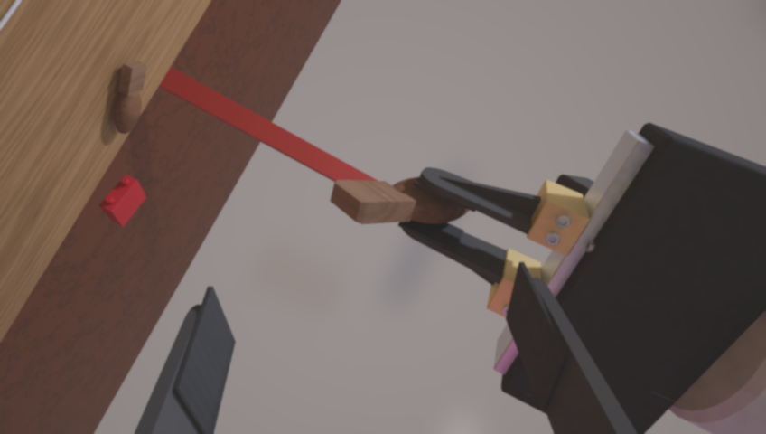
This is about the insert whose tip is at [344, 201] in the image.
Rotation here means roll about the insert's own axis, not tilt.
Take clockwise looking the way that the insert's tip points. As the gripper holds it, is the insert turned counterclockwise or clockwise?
clockwise

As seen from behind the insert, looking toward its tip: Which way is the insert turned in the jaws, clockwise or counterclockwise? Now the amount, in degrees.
clockwise, 6 degrees
